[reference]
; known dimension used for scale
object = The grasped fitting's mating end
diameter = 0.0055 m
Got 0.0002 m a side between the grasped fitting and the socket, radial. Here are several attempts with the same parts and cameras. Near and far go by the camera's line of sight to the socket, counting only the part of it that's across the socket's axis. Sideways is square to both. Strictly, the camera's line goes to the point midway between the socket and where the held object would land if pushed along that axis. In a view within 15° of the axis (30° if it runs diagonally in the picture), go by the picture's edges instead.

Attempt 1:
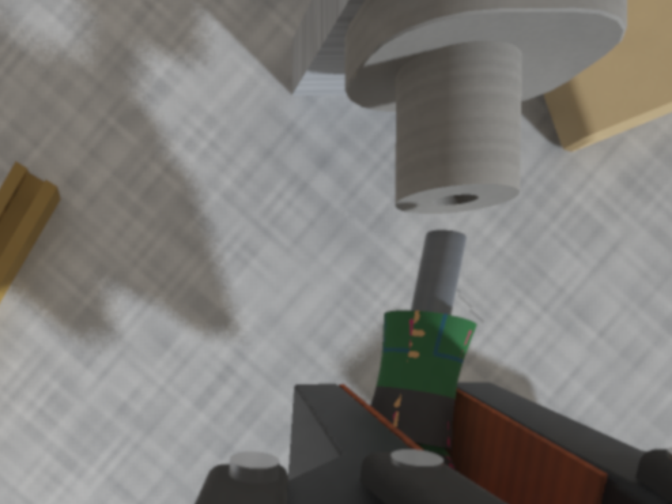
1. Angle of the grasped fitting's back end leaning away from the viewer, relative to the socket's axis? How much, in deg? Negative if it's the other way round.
-5
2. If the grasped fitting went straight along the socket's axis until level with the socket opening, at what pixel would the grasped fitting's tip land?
(446, 200)
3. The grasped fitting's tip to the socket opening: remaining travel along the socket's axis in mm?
5 mm

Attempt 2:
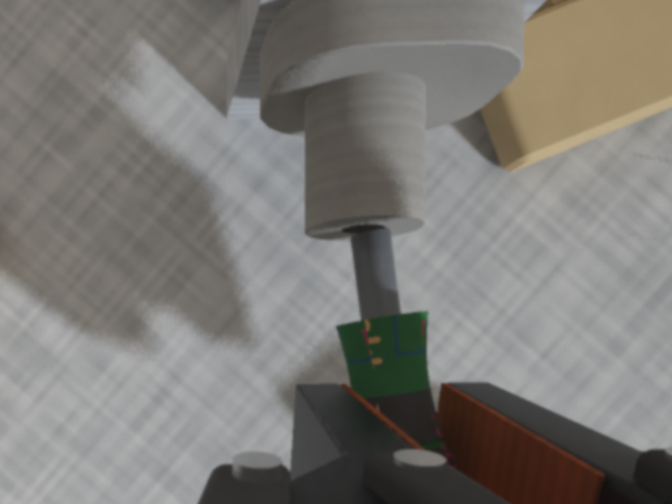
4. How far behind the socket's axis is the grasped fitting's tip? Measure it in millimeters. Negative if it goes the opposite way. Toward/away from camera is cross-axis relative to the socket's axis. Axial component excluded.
1
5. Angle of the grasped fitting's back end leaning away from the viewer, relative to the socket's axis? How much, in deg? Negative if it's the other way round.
3
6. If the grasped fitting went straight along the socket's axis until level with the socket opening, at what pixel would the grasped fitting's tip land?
(370, 230)
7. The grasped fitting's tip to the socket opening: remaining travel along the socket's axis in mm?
1 mm
